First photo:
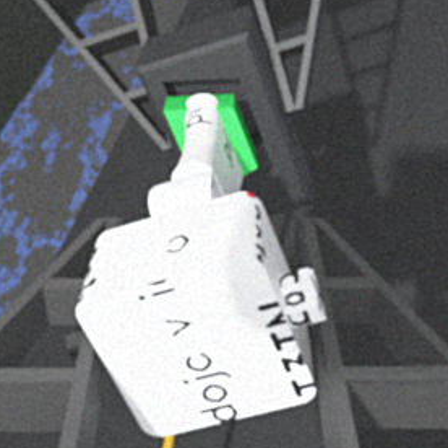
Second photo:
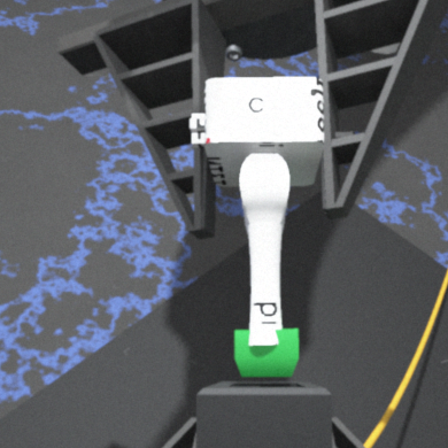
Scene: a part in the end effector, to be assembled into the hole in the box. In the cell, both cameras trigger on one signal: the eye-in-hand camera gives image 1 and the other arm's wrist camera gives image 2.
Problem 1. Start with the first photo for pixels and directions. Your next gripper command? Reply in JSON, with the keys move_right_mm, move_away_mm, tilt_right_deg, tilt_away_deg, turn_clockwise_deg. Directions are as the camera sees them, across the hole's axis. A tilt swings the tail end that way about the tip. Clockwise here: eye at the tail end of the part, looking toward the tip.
{"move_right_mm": 0.2, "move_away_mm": 0.4, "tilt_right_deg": 0, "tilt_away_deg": 1, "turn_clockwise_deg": 0}
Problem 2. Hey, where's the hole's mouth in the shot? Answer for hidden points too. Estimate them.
(217, 121)
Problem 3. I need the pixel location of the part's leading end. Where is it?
(216, 124)
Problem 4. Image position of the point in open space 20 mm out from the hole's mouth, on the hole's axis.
(213, 175)
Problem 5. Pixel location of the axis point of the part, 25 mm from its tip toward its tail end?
(211, 195)
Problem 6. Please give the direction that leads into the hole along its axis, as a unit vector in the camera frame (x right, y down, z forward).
[0.03, -0.42, 0.91]
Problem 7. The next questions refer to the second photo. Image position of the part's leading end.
(266, 375)
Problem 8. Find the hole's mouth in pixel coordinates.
(266, 385)
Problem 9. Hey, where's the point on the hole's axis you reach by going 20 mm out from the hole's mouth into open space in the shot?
(265, 292)
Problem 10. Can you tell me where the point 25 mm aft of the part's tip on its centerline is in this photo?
(265, 259)
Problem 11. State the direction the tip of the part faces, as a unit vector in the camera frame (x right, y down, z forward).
[0.01, 0.99, -0.11]
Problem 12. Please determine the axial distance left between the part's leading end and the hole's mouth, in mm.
2.0 mm
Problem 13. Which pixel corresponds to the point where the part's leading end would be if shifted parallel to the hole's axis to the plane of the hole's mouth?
(266, 385)
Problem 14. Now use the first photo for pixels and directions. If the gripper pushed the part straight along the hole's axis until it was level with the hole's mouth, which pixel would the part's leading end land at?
(216, 119)
